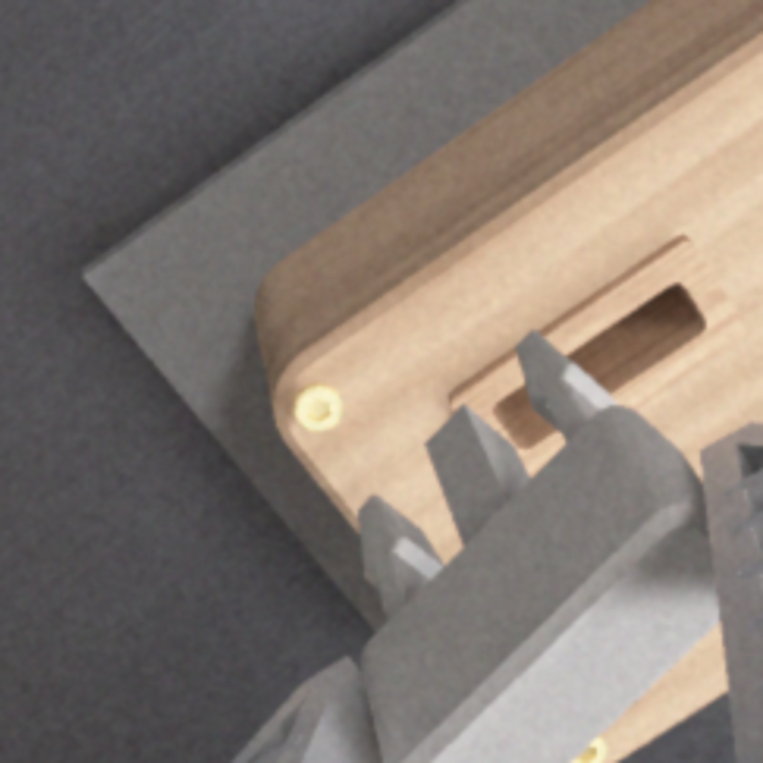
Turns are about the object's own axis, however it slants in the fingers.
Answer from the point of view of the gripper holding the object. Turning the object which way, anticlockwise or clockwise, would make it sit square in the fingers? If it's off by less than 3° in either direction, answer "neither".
Clockwise
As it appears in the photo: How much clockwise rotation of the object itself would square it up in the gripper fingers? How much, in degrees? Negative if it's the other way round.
12
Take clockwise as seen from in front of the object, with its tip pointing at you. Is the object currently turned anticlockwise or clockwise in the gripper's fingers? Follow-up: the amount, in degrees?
12° clockwise
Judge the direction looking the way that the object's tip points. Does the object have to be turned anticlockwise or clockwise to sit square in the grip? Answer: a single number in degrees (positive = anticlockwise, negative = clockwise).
-12
